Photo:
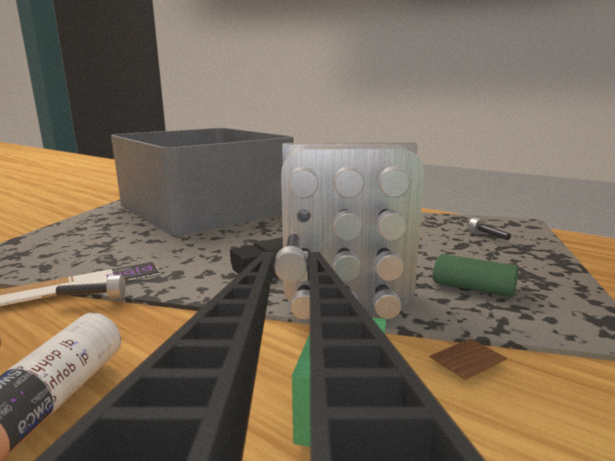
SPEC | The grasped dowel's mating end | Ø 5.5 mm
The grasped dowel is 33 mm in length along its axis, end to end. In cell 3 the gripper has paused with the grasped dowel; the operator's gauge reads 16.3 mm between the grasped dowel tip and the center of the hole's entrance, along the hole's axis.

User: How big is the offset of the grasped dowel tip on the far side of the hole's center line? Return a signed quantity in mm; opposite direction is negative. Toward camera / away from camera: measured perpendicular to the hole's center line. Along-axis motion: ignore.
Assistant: +6.2
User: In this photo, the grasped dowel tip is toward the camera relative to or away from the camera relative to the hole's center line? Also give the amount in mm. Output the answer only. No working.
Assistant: away, 6.2 mm
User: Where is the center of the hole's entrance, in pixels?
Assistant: (304,216)
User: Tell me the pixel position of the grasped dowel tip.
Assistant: (293,239)
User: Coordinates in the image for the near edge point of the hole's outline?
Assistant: (304,210)
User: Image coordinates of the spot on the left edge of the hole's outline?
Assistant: (297,216)
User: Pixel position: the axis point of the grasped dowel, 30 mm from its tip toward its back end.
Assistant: (290,264)
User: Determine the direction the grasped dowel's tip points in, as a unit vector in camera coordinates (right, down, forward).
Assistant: [0.01, -0.31, 0.95]
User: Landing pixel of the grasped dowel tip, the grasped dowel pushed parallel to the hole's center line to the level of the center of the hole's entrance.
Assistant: (294,228)
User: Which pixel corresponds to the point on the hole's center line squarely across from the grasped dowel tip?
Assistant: (303,226)
